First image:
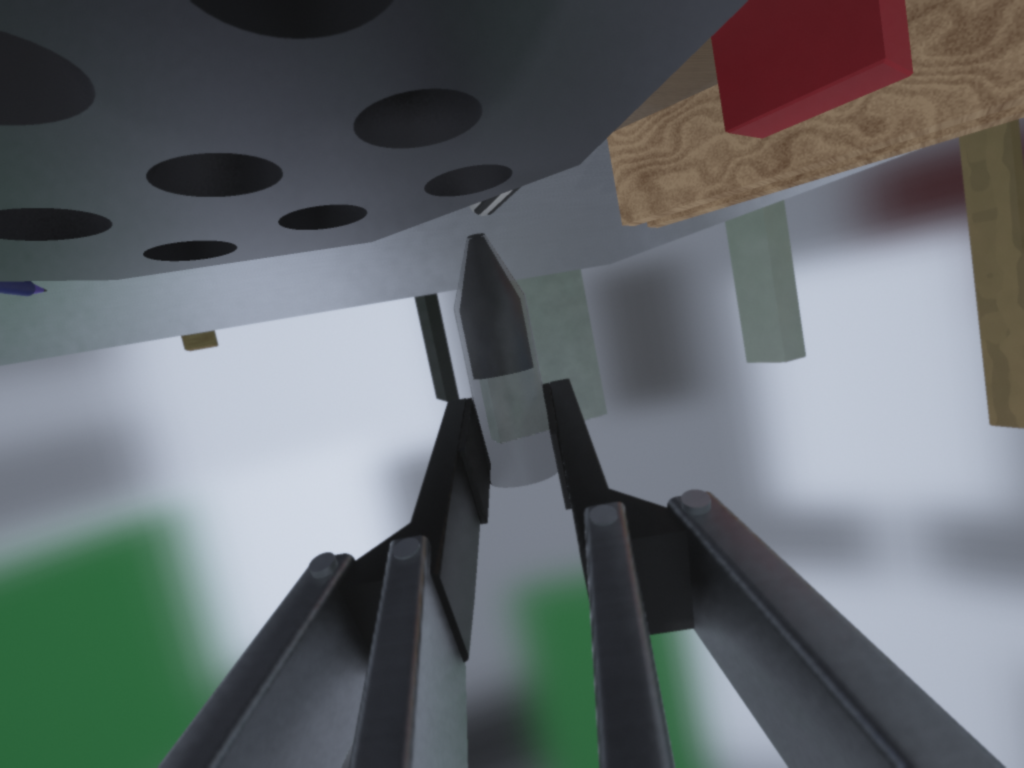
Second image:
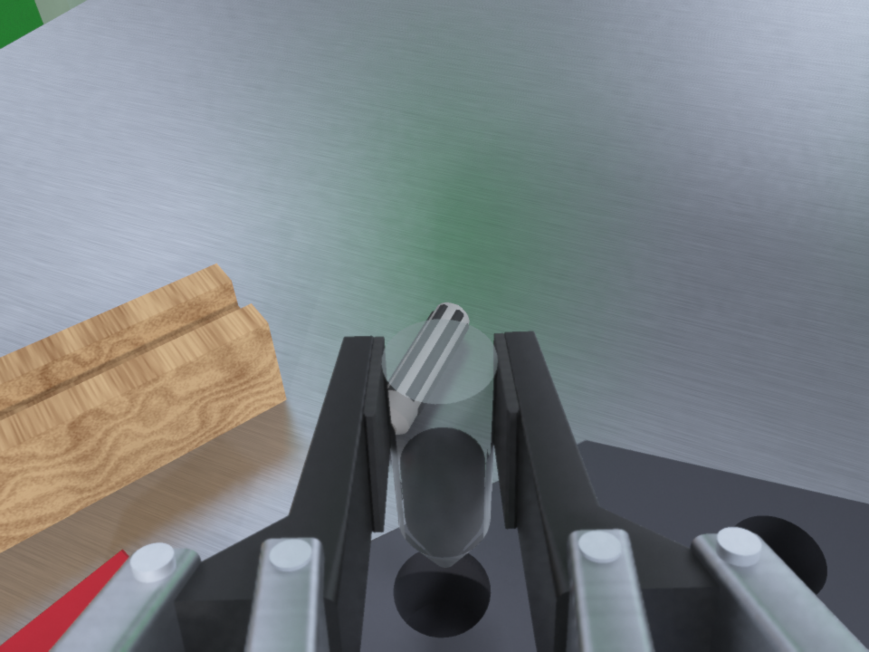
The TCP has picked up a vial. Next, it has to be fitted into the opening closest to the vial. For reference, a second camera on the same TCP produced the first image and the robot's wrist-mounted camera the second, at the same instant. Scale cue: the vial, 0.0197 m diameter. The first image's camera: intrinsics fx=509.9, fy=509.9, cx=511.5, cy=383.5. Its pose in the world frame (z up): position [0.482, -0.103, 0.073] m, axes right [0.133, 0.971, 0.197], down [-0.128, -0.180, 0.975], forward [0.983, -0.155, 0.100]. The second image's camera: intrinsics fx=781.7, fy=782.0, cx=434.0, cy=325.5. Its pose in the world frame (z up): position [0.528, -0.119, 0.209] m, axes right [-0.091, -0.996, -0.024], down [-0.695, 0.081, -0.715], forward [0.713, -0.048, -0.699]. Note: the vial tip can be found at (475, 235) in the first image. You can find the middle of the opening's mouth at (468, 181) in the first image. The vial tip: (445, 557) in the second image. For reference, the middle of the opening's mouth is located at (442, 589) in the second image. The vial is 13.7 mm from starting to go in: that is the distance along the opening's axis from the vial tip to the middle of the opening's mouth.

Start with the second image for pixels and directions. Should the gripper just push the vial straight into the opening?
Yes. It's lined up and straight, so slide it straight in.
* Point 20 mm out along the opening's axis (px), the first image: (484, 258)
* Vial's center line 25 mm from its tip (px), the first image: (494, 328)
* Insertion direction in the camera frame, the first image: [-0.20, -0.98, -0.10]
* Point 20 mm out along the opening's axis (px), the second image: (440, 546)
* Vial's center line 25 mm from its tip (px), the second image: (443, 496)
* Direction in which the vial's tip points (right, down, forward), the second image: [0.02, 0.71, 0.70]
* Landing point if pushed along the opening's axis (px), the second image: (446, 586)
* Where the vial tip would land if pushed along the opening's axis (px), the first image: (465, 183)

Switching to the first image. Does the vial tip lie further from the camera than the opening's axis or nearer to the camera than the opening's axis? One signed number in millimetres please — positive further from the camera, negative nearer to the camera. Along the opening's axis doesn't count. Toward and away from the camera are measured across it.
0.9

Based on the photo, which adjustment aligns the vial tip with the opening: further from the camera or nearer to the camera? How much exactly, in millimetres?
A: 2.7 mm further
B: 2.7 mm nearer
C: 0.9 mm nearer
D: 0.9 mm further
C

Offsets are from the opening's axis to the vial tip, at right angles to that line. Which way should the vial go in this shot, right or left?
It should go right.

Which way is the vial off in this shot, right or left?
It's off to the left.
